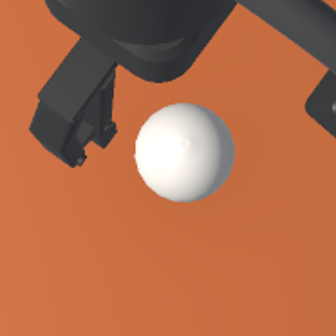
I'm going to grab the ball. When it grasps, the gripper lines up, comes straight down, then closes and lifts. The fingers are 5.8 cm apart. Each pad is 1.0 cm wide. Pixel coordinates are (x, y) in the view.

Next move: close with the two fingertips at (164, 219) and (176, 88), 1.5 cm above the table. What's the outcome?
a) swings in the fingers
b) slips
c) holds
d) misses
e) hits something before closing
c
